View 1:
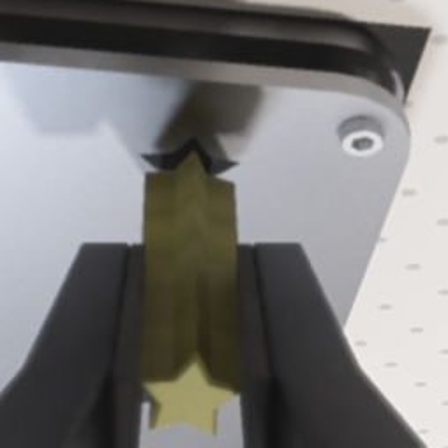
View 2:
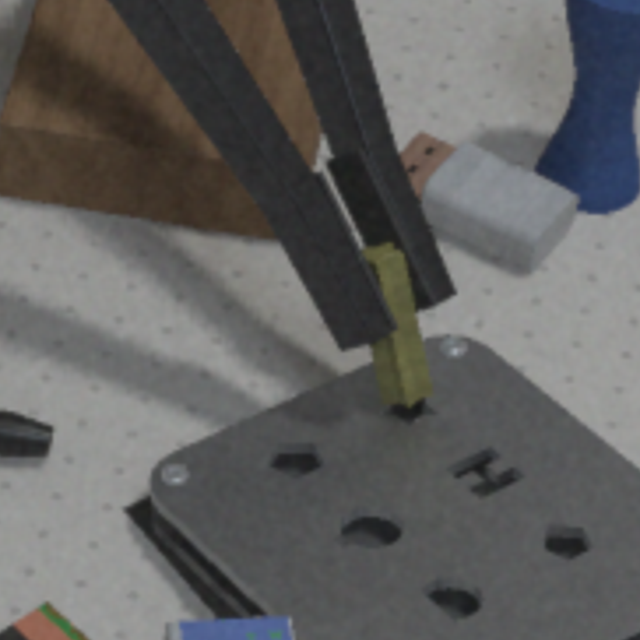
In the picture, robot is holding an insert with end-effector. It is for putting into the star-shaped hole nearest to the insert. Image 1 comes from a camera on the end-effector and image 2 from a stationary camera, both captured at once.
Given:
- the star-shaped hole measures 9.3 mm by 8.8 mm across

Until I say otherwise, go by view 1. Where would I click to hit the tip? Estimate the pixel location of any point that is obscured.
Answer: x=187, y=187

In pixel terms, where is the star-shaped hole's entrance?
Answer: x=187, y=168

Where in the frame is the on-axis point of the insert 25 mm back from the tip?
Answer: x=188, y=379

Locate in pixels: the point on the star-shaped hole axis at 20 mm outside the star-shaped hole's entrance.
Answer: x=187, y=360

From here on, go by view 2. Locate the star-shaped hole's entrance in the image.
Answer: x=408, y=407

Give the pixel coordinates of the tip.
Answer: x=408, y=397

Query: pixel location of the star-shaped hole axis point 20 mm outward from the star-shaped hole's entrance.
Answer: x=411, y=314

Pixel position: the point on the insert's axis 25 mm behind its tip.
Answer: x=379, y=264

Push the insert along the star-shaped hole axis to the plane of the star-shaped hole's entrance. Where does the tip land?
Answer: x=408, y=407

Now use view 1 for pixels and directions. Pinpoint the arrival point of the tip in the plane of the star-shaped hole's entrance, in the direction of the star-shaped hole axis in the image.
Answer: x=187, y=168

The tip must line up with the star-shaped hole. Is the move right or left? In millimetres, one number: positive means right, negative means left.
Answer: 0

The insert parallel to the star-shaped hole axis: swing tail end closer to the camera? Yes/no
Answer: No

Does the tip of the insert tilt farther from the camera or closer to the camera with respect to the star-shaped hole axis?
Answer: Farther
